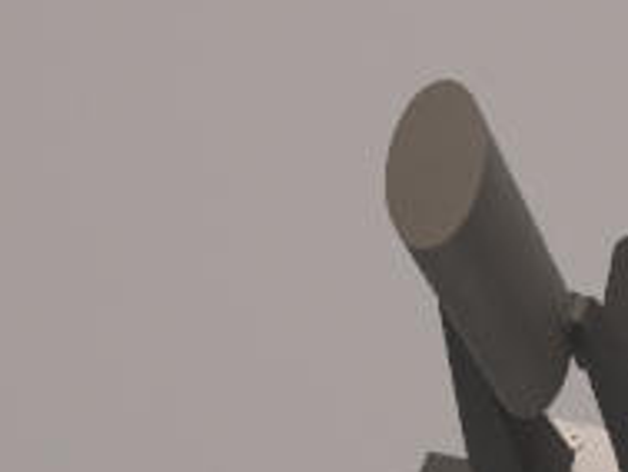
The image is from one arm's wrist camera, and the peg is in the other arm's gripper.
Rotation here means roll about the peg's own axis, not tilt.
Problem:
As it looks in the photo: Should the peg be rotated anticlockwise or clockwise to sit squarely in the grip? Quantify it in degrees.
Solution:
Clockwise, 19°

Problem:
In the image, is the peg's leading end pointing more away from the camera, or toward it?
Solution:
Toward

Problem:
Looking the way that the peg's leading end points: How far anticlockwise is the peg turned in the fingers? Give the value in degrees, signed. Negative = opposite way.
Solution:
-19

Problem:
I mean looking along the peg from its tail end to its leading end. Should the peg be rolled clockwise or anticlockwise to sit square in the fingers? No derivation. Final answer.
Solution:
Anticlockwise

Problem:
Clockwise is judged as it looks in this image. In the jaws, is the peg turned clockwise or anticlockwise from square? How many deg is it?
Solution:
Anticlockwise, 19°
